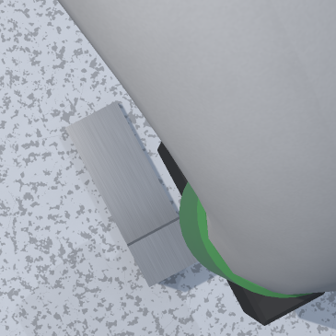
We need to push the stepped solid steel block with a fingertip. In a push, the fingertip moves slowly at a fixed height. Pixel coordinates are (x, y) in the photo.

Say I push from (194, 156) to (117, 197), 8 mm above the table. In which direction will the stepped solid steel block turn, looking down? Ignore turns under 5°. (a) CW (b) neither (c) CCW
c
